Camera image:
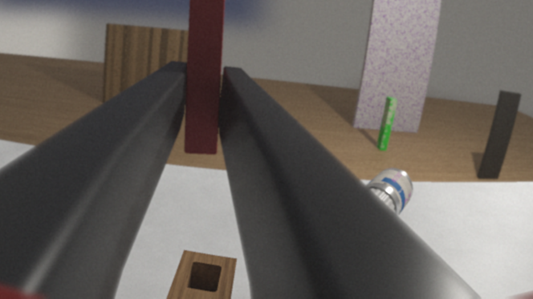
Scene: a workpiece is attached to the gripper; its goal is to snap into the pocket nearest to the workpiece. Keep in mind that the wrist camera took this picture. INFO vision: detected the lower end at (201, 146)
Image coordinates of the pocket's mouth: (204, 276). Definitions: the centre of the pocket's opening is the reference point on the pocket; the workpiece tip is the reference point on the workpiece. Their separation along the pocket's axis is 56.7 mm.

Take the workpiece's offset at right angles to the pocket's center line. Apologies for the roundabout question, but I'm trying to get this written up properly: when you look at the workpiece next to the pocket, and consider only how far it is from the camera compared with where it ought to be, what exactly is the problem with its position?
It's too far from the camera
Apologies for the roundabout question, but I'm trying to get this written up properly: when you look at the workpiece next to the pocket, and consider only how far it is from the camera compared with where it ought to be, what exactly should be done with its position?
Move it closer to the camera
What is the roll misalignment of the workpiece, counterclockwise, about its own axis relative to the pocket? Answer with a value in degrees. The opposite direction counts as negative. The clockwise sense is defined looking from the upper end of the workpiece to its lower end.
+8.0
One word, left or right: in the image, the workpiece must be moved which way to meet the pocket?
right
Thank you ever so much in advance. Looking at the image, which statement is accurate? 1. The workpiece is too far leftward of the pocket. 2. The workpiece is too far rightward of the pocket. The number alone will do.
1
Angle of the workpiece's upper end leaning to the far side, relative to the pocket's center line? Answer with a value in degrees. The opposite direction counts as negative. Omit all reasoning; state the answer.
+2.3
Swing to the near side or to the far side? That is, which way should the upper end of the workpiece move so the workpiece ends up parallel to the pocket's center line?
Near side
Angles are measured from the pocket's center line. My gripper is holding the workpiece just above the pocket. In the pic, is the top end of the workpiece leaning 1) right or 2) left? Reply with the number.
2
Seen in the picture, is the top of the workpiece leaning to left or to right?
left
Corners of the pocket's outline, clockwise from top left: (192, 261), (222, 265), (216, 292), (184, 287)
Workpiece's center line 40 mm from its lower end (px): (206, 31)
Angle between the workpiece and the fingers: 91.8 degrees
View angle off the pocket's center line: 49.4 degrees
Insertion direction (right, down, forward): [-0.10, 0.97, 0.22]
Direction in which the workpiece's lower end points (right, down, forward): [-0.05, 0.98, 0.18]
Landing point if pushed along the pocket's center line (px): (189, 271)
